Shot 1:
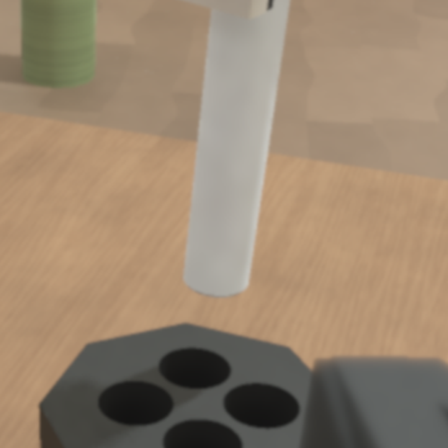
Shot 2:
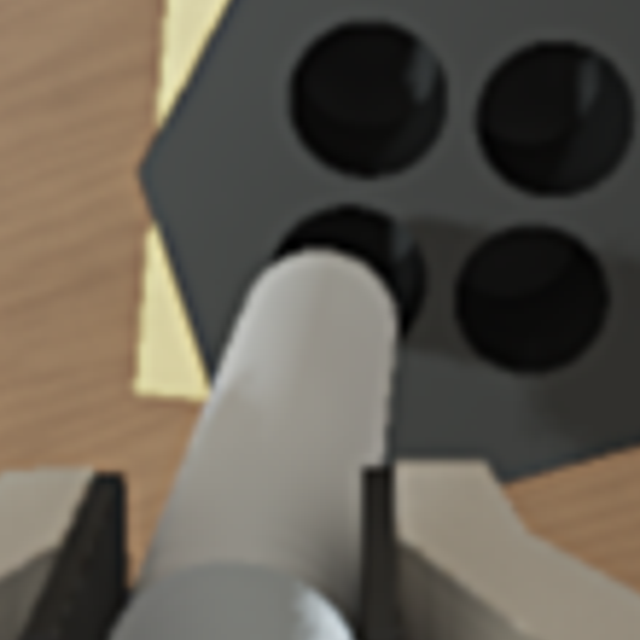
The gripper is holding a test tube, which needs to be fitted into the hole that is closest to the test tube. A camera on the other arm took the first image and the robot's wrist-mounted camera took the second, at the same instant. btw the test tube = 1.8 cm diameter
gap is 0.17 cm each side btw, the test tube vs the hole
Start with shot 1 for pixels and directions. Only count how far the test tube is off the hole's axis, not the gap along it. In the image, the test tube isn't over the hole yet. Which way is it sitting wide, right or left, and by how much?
Right, 4 mm

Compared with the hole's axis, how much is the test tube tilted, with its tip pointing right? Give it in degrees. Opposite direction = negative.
-1.5

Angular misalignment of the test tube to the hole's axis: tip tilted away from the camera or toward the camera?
toward

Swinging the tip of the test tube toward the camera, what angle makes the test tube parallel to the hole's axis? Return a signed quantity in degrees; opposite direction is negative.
-2.0

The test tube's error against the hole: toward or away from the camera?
Away

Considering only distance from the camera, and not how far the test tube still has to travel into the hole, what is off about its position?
It is too far from the camera
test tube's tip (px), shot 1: (215, 283)
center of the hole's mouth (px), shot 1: (194, 368)
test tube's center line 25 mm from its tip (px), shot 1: (225, 199)
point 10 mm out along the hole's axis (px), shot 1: (197, 339)
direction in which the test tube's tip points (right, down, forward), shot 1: [-0.03, 0.81, 0.59]
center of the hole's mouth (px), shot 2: (348, 281)
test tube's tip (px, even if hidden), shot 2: (320, 323)
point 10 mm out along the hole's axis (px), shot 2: (348, 301)
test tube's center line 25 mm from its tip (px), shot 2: (304, 389)
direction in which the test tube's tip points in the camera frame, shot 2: [0.02, -0.23, 0.97]
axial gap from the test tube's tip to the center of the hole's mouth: 28 mm
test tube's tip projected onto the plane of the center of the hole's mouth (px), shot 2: (325, 264)
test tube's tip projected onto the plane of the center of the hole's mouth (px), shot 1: (207, 366)

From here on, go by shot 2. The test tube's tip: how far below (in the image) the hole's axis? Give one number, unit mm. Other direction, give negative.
-2

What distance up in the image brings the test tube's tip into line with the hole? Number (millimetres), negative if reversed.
-2
